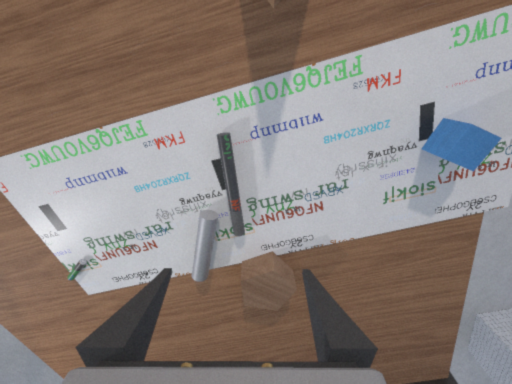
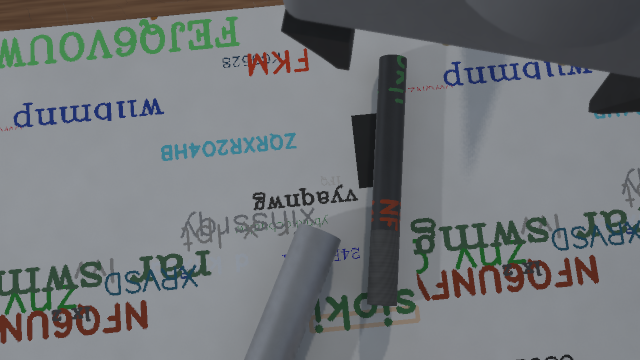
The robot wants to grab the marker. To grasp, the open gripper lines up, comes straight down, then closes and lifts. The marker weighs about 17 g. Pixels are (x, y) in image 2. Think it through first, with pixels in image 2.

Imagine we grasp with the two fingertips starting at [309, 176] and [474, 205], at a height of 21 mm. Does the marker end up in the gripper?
Way in: clear.
Between the pads: nothing. They close 5 mm short of it.
Answer: No
